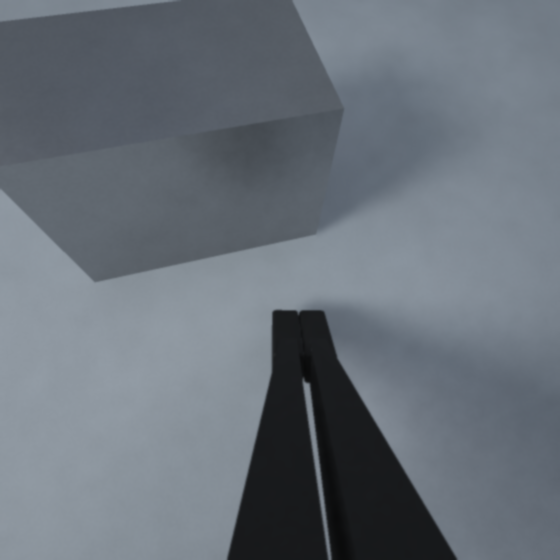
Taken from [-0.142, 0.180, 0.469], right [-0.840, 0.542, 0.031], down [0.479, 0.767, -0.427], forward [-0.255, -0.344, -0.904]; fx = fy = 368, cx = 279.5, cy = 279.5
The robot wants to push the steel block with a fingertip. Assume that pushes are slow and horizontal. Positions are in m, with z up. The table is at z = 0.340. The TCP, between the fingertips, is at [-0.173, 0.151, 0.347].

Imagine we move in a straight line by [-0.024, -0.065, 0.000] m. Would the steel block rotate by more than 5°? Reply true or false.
true

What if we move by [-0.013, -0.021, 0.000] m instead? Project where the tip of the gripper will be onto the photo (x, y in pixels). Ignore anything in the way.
[294, 260]

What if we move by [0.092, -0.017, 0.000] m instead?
[11, 434]
